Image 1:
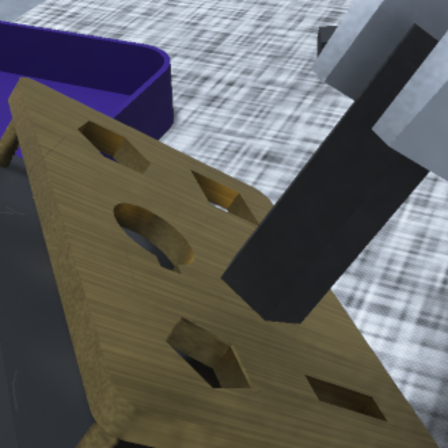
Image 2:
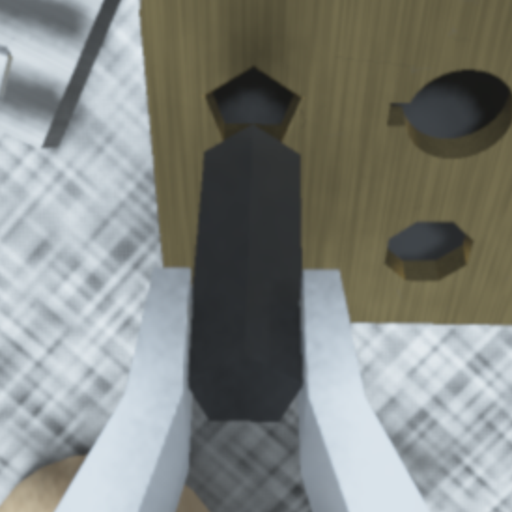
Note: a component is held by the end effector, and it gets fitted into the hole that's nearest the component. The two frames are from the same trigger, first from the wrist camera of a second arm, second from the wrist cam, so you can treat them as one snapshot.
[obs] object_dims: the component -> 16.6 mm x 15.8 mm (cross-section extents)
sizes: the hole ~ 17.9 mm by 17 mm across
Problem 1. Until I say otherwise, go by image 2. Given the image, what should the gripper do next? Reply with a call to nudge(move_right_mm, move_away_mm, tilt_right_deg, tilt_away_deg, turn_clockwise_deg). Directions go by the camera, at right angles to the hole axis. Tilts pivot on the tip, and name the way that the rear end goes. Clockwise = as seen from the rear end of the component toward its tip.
nudge(0.0, -0.2, 1, 0, 0)
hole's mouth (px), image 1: (209, 354)
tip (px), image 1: (259, 293)
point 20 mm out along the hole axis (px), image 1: (275, 271)
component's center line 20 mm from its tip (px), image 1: (332, 203)
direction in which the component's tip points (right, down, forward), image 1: [-0.56, 0.74, 0.38]
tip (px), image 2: (252, 165)
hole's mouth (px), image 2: (253, 111)
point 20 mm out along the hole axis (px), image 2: (251, 183)
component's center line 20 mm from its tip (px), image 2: (249, 246)
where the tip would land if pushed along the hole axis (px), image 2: (252, 112)
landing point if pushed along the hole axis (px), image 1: (210, 355)

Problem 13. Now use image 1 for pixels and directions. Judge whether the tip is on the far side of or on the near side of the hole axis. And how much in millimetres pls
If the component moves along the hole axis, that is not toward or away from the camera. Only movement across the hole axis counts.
far side, 0.1 mm
